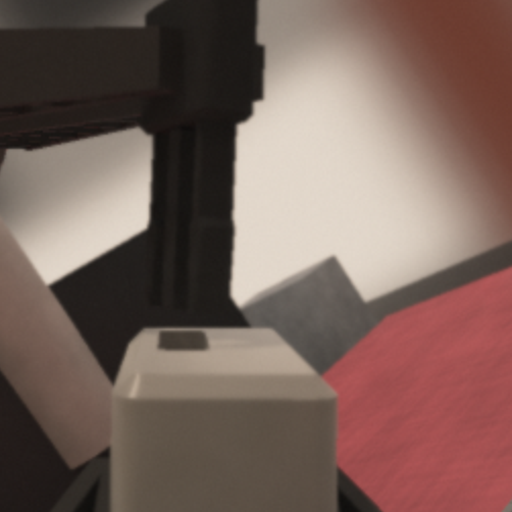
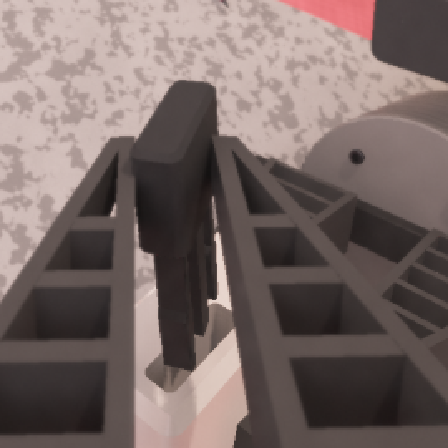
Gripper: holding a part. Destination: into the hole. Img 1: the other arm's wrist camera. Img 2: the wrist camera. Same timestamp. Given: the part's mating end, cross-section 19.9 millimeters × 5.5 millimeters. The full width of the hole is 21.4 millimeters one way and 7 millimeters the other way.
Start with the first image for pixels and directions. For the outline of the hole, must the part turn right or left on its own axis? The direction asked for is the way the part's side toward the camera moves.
left

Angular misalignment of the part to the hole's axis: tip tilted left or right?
left

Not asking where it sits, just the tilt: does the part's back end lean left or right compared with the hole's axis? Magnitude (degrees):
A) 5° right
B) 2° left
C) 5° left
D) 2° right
D

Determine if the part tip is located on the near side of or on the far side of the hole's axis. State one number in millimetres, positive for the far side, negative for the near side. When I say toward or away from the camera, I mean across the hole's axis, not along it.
0.1

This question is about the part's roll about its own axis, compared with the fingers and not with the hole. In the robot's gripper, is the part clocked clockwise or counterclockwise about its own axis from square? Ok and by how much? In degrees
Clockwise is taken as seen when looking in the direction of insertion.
clockwise, 20°

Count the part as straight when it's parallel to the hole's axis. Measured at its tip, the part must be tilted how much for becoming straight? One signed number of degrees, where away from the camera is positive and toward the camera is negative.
+2°

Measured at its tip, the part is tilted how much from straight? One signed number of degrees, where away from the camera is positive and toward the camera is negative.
-2°
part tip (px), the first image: x=184, y=309
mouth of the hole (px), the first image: x=182, y=339
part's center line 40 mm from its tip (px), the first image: x=197, y=28
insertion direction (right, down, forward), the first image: [-0.01, 1.00, -0.01]
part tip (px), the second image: x=192, y=326
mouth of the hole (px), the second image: x=194, y=344
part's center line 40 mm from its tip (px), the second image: x=177, y=139
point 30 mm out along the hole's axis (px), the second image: x=191, y=210
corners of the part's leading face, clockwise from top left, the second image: x=191, y=287, x=218, y=292, x=193, y=371, x=163, y=364
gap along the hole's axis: 4.2 mm
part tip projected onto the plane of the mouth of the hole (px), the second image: x=192, y=344
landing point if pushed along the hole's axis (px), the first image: x=184, y=339
